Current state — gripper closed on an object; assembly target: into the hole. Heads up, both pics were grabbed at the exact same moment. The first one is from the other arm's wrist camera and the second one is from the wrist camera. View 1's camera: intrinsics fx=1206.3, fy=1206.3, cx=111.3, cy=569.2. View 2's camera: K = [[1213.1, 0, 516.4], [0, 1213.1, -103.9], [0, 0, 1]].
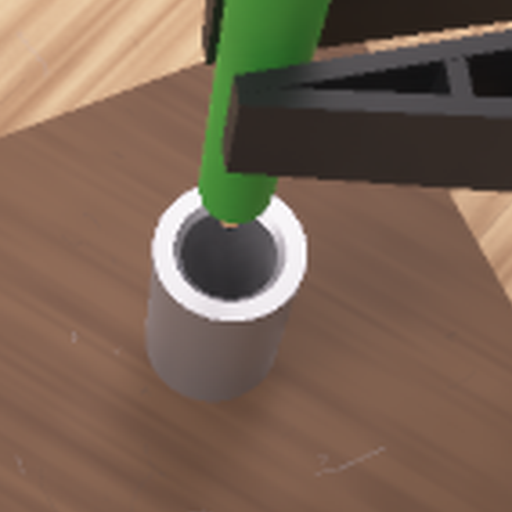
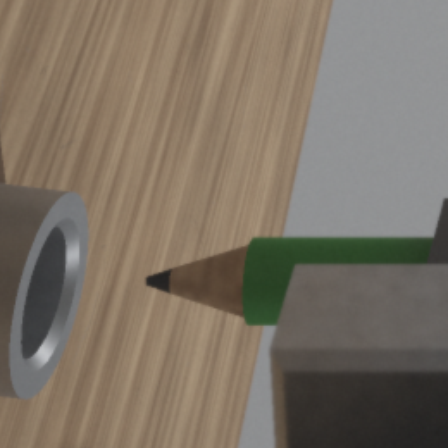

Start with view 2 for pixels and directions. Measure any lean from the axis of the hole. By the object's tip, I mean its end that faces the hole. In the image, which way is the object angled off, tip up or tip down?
Tip down

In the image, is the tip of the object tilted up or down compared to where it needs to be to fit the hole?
down

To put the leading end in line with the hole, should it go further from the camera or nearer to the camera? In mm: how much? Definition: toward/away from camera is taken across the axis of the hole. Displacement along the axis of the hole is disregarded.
0 mm

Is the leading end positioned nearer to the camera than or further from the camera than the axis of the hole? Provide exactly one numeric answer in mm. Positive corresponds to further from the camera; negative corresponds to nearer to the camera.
0

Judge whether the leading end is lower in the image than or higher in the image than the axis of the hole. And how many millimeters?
3 mm higher
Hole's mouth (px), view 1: (230, 250)
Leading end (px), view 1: (227, 226)
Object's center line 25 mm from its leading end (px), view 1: (245, 144)
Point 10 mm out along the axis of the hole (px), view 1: (237, 216)
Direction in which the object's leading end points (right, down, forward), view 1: [0.00, 0.13, 0.99]
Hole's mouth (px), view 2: (52, 293)
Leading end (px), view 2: (146, 280)
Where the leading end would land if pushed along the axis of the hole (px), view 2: (58, 270)
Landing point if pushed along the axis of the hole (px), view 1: (220, 263)
